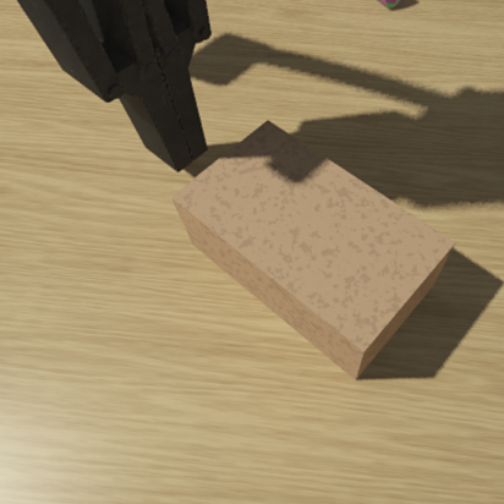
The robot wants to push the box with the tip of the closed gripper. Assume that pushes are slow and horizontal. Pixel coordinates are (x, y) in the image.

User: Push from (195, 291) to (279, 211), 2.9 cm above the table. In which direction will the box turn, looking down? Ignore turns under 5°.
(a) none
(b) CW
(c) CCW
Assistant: b
